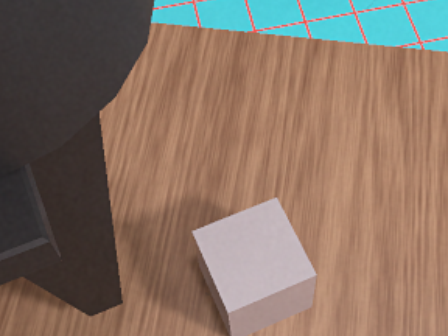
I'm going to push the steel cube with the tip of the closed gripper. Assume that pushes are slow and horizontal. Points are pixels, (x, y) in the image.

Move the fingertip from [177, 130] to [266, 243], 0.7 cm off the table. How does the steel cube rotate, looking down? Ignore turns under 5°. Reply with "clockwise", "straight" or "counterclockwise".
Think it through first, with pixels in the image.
In the image, it goes mostly down.
The center of mass is at [254, 270]. Projected to the push's height, it's at [254, 277].
The push's line passes right of the center of mass.
Pushing down, right of the center of mass, turns it clockwise.
Answer: clockwise
